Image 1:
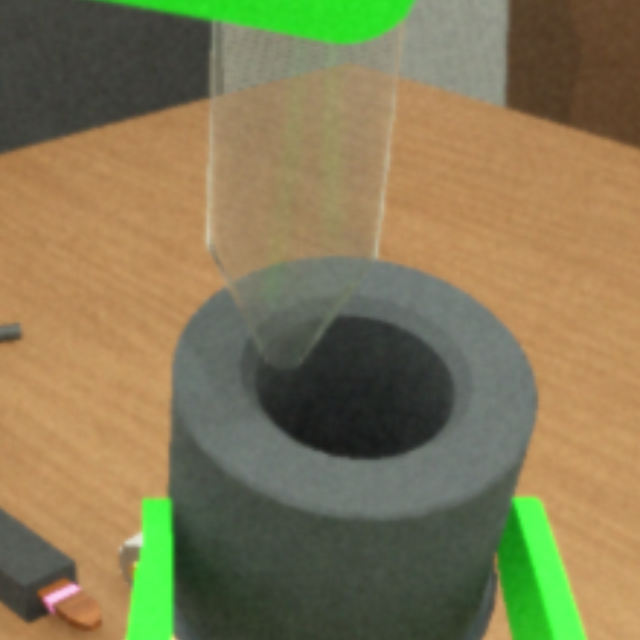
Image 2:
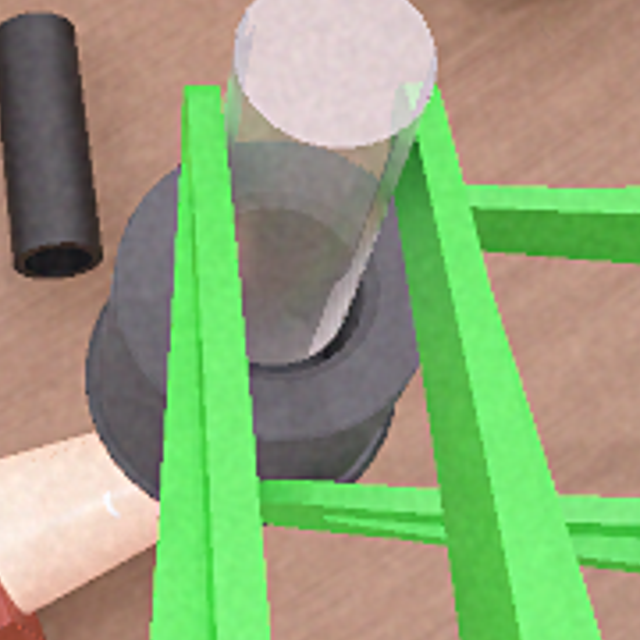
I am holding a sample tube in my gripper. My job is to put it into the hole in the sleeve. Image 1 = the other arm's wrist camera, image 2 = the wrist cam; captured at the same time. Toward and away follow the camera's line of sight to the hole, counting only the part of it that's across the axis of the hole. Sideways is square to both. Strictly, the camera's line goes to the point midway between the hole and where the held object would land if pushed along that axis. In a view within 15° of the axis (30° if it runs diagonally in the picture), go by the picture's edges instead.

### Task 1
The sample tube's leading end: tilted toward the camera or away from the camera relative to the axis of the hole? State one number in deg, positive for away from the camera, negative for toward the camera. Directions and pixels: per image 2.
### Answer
1

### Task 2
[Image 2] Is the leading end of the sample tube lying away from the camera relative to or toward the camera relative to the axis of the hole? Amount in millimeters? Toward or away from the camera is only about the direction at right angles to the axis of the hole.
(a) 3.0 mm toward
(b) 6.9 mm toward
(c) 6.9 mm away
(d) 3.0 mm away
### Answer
b

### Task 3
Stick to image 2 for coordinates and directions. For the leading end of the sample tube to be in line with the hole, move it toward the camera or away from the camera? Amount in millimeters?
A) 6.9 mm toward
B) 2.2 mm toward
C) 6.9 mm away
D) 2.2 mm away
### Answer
C
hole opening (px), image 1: [357, 373]
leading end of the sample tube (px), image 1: [283, 355]
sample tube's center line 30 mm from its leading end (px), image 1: [304, 71]
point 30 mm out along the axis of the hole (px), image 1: [397, 99]
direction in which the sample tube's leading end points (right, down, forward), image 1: [0.02, 0.76, 0.65]
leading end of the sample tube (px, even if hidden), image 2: [257, 339]
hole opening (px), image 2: [278, 283]
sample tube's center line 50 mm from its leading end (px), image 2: [320, 112]
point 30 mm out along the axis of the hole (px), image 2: [326, 154]
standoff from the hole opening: 0.7 mm
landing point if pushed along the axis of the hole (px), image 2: [256, 342]
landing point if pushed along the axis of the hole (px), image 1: [282, 361]
